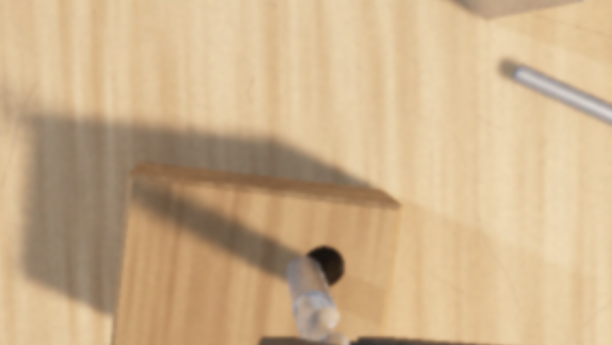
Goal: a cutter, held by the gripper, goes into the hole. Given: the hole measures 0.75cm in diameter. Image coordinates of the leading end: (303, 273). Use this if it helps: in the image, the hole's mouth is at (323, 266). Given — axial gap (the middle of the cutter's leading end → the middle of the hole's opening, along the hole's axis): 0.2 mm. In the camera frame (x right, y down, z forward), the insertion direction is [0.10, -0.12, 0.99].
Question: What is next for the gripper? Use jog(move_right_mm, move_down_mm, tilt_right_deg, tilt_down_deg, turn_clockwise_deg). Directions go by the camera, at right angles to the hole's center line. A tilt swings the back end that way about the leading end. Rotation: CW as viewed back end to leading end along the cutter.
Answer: jog(3.5, -1.2, 1, 2, 0)

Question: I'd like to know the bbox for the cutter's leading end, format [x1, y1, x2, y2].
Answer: [289, 259, 317, 286]

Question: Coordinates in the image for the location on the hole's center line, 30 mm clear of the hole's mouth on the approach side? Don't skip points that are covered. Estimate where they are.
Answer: (341, 304)

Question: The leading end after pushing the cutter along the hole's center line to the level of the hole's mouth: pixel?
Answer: (303, 272)

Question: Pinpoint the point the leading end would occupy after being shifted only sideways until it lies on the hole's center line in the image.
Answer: (323, 266)
